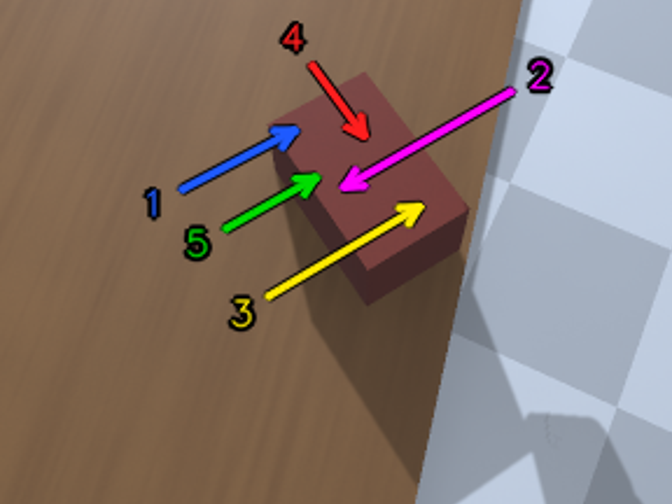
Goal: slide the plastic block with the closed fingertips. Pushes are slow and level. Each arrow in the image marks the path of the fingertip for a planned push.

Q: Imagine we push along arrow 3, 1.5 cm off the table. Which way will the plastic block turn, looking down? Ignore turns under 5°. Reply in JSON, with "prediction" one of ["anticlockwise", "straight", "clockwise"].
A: {"prediction": "anticlockwise"}
